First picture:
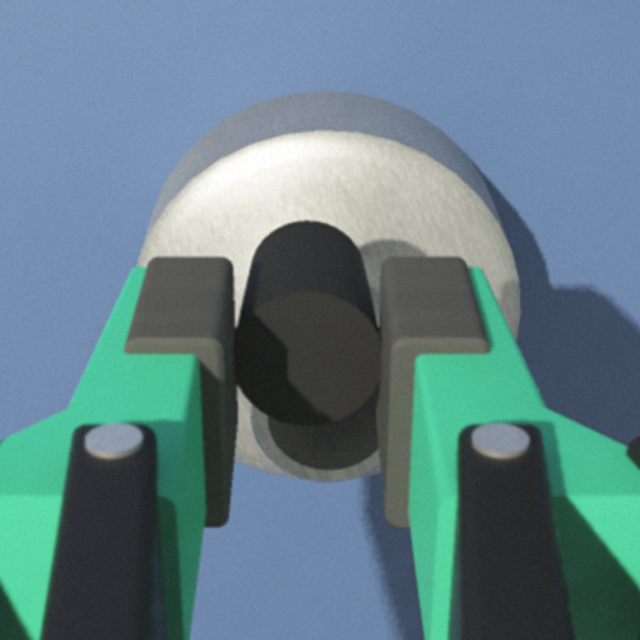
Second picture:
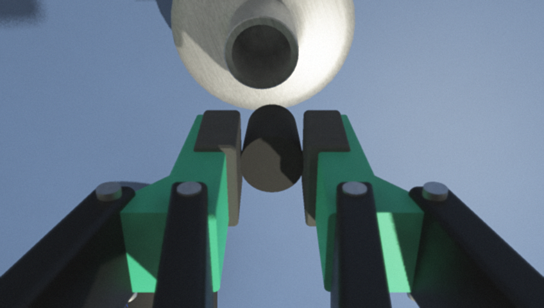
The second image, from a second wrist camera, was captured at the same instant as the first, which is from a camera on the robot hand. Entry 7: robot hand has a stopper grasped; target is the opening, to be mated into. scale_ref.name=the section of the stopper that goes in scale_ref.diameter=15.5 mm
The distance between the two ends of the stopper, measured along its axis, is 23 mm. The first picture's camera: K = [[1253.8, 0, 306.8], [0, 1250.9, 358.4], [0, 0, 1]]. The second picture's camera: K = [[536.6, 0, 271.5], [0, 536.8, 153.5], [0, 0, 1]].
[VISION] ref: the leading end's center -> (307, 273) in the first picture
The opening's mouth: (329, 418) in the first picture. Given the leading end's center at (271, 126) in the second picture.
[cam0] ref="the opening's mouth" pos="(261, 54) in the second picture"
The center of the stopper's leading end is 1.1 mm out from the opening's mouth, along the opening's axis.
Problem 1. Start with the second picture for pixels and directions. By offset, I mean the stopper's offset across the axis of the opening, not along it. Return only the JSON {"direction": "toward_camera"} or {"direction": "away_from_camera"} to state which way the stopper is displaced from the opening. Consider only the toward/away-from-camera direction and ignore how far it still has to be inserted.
{"direction": "away_from_camera"}
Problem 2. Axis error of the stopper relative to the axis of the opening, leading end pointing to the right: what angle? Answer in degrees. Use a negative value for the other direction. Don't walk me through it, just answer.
0
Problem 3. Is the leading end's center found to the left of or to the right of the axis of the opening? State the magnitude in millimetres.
Right, 3.5 mm
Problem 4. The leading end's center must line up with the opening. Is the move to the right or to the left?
Left
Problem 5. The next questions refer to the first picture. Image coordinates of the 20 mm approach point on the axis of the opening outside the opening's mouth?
(331, 503)
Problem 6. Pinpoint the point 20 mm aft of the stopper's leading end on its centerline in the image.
(307, 347)
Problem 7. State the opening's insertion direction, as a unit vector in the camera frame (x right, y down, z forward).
[0.00, -0.47, 0.88]
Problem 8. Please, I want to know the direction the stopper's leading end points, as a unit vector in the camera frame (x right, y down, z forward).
[0.00, -0.47, 0.88]
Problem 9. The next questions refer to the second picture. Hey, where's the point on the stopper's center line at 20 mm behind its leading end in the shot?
(271, 159)
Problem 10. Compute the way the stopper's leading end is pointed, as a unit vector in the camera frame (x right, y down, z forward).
[0.00, -0.47, 0.88]
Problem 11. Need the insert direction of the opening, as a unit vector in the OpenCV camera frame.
[0.00, -0.47, 0.88]
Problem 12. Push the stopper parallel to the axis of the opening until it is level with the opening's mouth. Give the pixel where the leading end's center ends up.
(271, 125)
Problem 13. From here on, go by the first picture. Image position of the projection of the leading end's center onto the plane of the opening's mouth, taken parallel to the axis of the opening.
(307, 270)
